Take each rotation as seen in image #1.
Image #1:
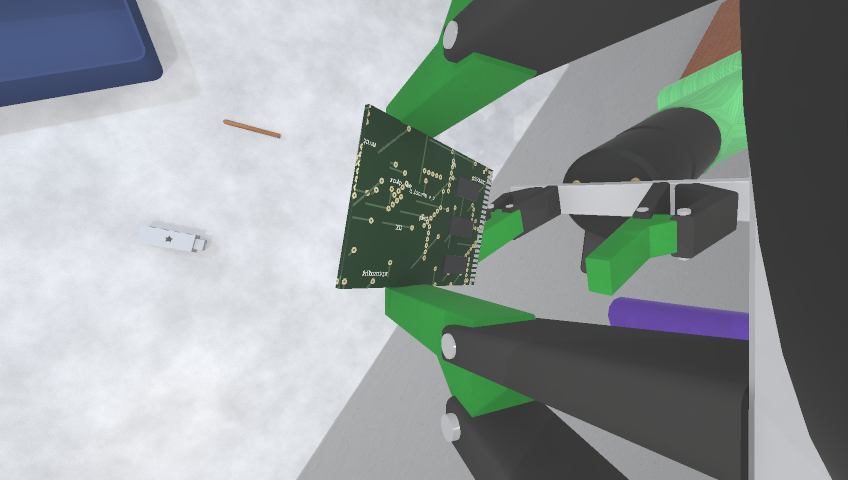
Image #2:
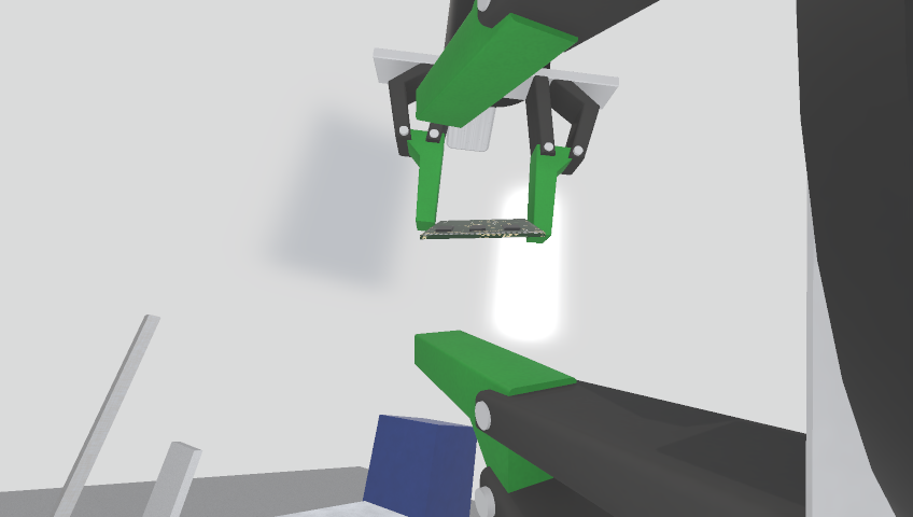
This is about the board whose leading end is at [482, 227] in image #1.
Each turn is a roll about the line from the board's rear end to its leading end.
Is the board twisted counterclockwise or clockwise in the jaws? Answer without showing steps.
Clockwise
